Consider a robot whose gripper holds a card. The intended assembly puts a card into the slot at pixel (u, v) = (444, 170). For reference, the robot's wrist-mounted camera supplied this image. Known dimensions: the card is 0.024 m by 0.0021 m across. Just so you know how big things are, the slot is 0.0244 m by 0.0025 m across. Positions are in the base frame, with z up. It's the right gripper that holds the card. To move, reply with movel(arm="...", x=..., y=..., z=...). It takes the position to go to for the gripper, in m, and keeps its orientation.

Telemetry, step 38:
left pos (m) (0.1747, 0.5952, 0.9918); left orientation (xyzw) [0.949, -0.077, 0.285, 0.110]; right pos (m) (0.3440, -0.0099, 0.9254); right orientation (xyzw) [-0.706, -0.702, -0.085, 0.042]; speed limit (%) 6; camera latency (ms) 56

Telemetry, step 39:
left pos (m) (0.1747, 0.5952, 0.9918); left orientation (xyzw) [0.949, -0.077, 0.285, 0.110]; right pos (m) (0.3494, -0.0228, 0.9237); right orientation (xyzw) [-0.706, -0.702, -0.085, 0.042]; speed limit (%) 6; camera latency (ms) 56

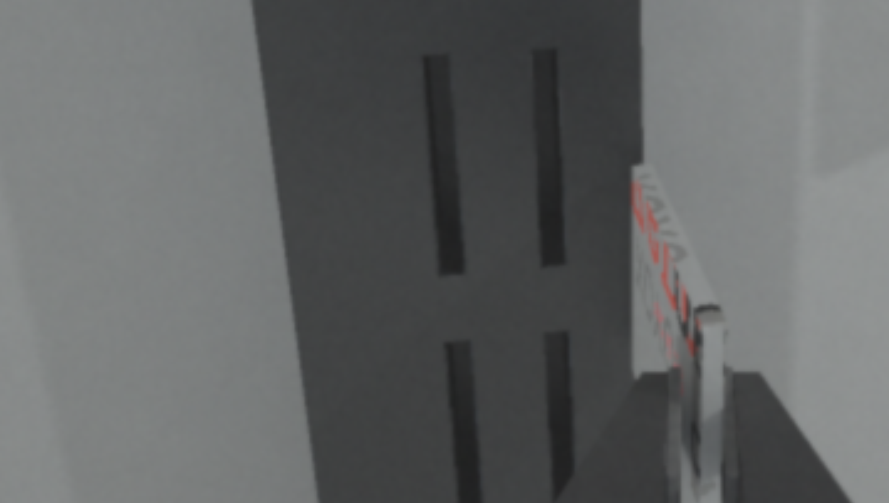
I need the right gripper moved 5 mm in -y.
movel(arm="right", x=0.3494, y=-0.0278, z=0.9237)

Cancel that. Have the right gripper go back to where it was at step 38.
movel(arm="right", x=0.3440, y=-0.0099, z=0.9254)
